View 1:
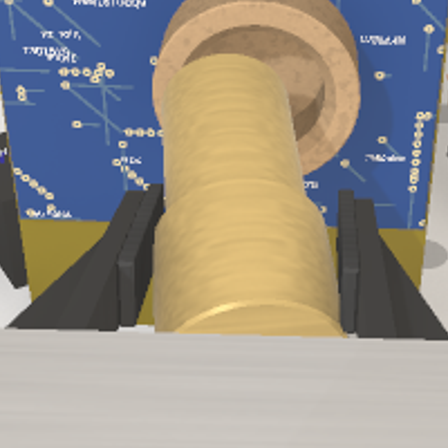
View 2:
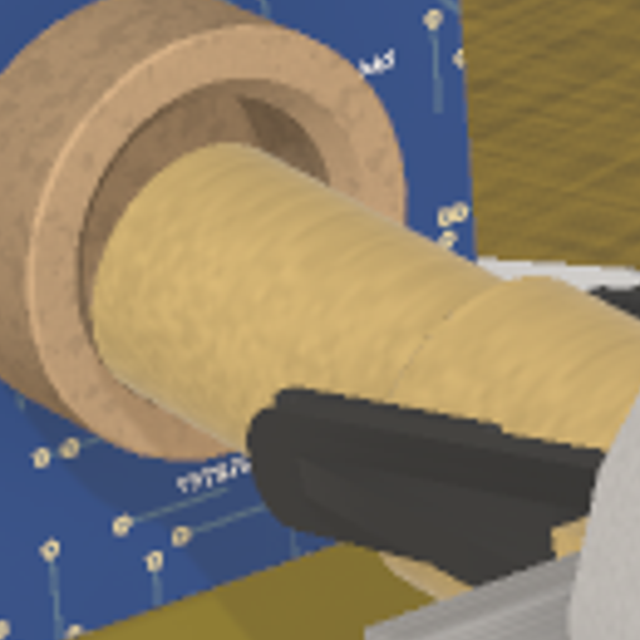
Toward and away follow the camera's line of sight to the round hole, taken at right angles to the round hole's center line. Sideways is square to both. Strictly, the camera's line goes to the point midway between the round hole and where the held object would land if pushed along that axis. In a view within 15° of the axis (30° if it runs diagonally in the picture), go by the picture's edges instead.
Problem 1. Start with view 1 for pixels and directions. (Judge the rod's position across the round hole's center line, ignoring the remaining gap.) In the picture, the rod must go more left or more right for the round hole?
More right
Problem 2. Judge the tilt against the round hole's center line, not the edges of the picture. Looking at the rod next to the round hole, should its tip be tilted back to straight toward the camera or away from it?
Its tip should be tilted back away from the camera.
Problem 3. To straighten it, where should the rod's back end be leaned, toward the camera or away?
It should be leaned toward the camera.
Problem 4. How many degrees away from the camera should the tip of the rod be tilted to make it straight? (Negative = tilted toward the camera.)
8°
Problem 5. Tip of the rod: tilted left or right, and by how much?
Left by 9°
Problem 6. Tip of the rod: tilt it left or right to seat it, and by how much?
Right by 9°
